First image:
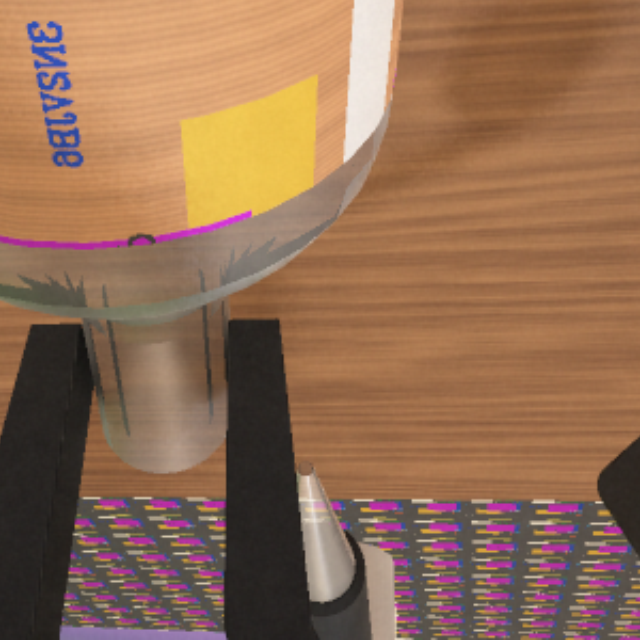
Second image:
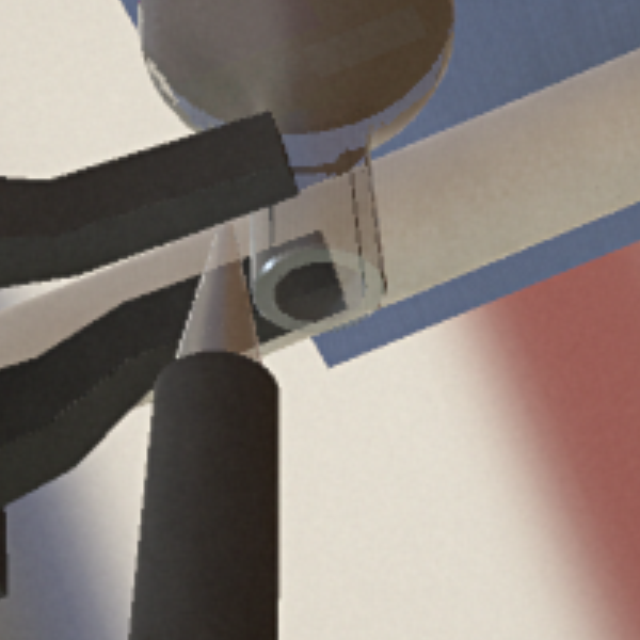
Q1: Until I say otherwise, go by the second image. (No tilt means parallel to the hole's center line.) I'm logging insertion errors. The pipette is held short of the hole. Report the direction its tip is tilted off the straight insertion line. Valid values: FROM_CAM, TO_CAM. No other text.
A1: FROM_CAM

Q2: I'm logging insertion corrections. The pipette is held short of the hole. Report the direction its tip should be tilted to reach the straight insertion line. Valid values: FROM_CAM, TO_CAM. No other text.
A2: TO_CAM

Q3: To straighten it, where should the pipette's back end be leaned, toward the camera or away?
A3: It should be leaned away from the camera.

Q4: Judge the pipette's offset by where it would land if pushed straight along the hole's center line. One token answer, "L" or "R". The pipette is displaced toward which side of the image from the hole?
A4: L

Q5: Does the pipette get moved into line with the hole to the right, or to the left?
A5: right

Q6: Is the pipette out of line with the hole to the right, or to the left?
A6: left

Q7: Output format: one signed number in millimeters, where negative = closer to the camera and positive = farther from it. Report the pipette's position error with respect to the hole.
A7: -15.1

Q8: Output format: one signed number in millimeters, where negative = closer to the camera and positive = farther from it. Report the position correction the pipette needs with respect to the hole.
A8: 15.1

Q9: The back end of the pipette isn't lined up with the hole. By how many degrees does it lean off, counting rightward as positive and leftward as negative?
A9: -2°

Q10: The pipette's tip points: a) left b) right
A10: b
